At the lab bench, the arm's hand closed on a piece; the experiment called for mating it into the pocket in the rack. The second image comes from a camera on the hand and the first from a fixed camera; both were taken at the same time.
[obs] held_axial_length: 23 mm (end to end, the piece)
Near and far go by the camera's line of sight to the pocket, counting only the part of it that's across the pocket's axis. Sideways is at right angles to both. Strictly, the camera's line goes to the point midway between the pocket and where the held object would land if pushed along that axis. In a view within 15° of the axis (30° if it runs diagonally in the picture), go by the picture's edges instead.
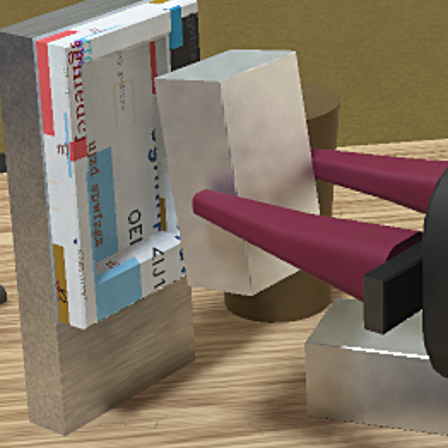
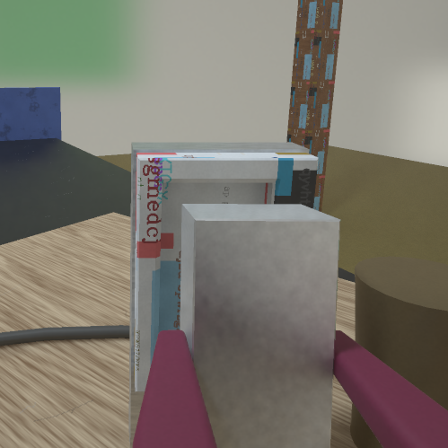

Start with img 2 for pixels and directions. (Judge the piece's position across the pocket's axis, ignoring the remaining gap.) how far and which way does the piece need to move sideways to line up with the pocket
2 mm left

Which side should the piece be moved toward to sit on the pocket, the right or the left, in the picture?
left

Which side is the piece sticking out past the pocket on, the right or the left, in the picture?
right

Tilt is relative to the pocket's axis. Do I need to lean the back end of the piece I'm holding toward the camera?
No.

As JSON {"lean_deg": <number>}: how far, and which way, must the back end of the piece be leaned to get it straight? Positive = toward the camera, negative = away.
{"lean_deg": -8}

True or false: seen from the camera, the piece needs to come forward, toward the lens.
False

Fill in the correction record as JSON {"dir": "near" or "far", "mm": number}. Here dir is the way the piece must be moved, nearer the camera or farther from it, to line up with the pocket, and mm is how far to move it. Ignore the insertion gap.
{"dir": "far", "mm": 1}
